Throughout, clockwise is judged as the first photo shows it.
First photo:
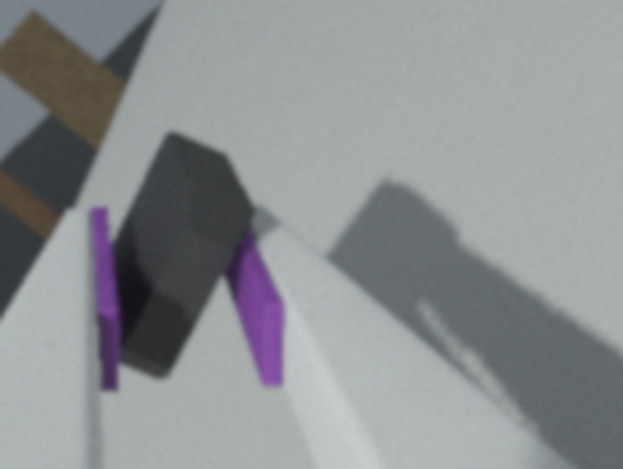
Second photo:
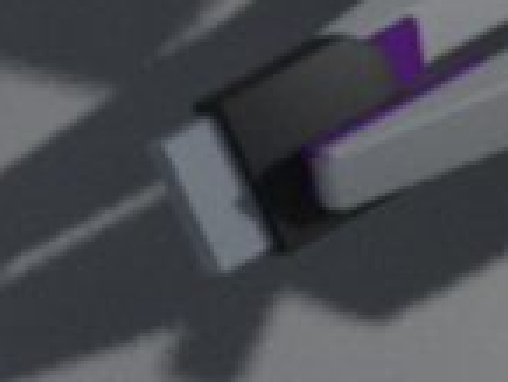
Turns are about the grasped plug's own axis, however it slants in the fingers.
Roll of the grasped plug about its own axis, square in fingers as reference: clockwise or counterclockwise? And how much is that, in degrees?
Clockwise, 26.0 degrees
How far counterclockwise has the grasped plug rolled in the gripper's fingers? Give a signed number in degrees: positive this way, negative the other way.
-26.0
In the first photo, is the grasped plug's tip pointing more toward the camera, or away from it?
Away
